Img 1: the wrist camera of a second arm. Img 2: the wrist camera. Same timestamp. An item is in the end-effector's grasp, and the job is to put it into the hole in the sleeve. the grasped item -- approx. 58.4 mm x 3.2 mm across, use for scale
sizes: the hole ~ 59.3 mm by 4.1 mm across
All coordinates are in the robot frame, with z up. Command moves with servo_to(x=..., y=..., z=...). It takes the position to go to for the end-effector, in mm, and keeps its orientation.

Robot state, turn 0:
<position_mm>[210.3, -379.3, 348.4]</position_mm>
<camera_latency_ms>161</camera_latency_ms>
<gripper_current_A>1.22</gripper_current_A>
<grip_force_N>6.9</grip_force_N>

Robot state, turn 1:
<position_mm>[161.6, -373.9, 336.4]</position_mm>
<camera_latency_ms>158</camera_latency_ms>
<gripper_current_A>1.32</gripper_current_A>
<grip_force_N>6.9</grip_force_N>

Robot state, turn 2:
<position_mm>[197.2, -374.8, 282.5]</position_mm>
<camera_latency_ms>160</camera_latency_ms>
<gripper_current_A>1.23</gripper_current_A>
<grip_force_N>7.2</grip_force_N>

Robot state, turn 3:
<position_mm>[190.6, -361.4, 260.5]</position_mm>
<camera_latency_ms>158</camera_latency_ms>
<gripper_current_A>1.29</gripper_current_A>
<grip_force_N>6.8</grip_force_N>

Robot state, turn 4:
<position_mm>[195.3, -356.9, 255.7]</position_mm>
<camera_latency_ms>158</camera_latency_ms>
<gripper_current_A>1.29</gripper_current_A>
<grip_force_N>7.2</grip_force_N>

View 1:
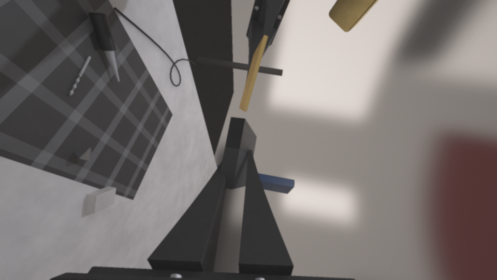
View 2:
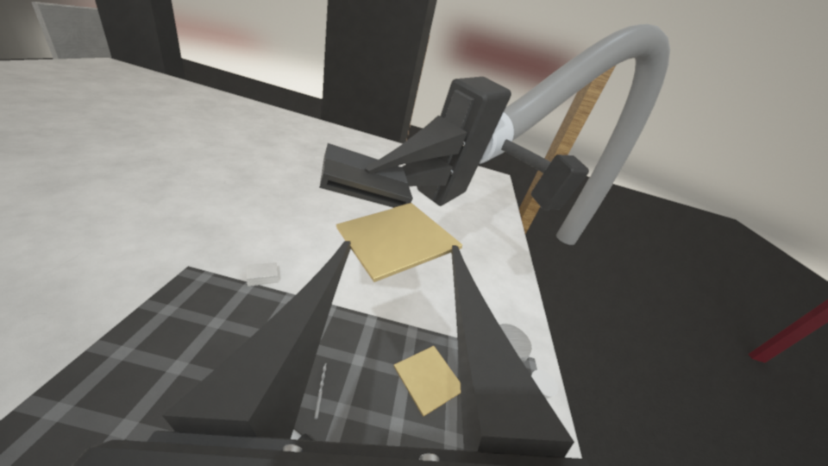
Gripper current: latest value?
1.29 A
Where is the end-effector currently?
[195.3, -356.9, 255.7]
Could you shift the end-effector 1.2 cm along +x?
servo_to(x=207.3, y=-356.9, z=255.7)
